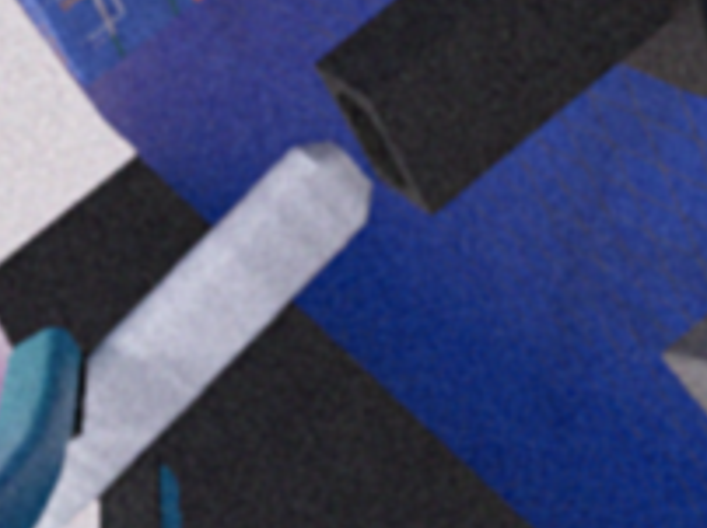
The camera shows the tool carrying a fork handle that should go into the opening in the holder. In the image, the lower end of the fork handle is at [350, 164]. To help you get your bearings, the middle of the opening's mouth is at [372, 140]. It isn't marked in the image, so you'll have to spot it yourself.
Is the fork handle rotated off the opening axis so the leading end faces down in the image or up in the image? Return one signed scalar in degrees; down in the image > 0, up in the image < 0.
-7
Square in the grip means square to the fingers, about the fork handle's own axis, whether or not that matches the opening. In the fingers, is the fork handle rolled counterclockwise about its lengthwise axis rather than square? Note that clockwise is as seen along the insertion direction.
no
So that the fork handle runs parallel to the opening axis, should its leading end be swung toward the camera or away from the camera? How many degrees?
5 degrees away
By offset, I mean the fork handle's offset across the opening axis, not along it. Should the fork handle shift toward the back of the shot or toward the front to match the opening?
Toward the front
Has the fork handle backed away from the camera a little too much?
Yes
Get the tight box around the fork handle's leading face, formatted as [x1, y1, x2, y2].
[329, 141, 372, 186]
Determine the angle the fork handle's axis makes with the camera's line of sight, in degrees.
83
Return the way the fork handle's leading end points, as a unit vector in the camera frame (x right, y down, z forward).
[0.70, -0.71, 0.01]
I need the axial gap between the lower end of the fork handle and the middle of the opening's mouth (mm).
3.0
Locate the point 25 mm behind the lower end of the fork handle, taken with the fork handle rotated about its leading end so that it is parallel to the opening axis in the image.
[205, 282]
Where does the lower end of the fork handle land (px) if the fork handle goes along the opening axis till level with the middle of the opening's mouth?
[368, 149]
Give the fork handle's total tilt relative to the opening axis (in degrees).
8
